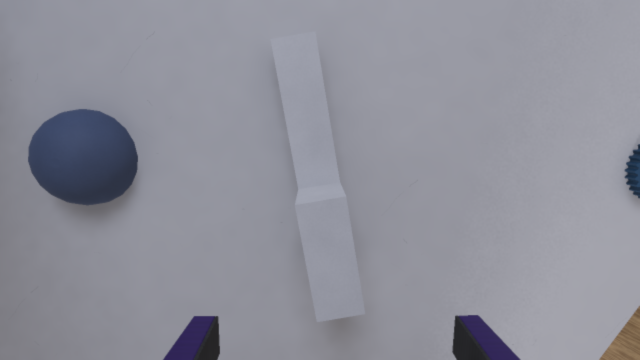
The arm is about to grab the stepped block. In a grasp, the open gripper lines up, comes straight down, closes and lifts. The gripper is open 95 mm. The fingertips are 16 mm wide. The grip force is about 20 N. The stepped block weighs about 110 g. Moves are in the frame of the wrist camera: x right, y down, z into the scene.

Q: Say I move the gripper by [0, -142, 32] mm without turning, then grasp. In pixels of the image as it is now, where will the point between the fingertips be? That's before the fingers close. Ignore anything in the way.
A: [333, 20]

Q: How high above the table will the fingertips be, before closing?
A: 36 mm

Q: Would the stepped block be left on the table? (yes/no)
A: yes
